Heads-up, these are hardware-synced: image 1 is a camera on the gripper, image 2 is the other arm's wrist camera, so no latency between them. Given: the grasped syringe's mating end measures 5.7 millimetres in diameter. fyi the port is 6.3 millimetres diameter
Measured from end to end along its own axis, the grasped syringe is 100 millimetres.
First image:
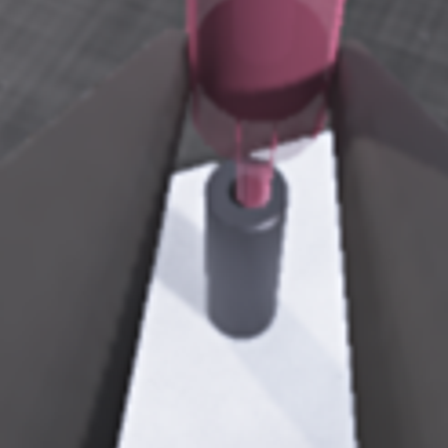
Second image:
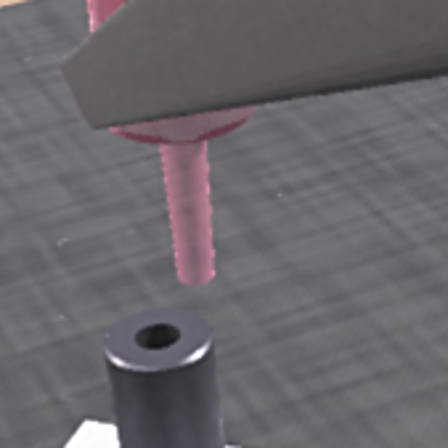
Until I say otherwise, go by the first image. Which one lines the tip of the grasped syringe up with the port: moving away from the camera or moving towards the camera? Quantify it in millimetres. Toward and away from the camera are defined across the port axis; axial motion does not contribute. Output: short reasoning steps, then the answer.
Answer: The first image: leading end at [253, 195], port at [246, 191]
The second image: leading end at [196, 276], port at [157, 336]
Let g be the gap along the axis, d the offset away from the first image's camera, and s the offset to the right in the first image
s ≈ 1.1 mm
In the first image it looks -0.6 mm out along the axis: 0.51 g + 0.86 d - 0.01 s = -0.6
In the second image it looks 7.1 mm out along the axis: 0.84 g + 0.42 d + 0.35 s = 7.1
Solving: g = 11.9 mm, d = -7.7 mm
=> 7.7 mm away

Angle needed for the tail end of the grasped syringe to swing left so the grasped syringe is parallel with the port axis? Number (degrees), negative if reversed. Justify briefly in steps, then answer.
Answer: Leading end at [253, 195]
30 mm back along its center line: [260, 81]
If it were straight, that would be at [259, 79]
The difference has a component of 0.7 px right
At about 7.53 px/mm, that's 0.7 / 7.53 = 0.1 mm
Its tail end leans asin(0.1 / 30) = 0° that way
=> 0

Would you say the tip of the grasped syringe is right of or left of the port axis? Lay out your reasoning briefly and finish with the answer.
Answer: Leading end at [253, 195], port at [246, 191]
Gap along the axis ≈ 11.9 mm
Pushed straight in, it lands at [251, 232]
Its miss has a component of 6.7 px right
Scale that way ≈ 5.96 px/mm
Offset = 6.7 / 5.96 = 1.1 mm
=> right
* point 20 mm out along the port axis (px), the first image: [249, 124]
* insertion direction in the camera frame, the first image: [-0.03, 0.62, 0.79]
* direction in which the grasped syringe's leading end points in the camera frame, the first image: [-0.04, 0.61, 0.79]
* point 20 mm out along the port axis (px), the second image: [141, 206]
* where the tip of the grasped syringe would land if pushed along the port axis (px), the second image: [204, 352]

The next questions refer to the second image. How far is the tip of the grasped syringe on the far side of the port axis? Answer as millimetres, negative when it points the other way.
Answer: -5.2

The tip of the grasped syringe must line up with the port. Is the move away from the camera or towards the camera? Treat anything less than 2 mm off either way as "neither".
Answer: away
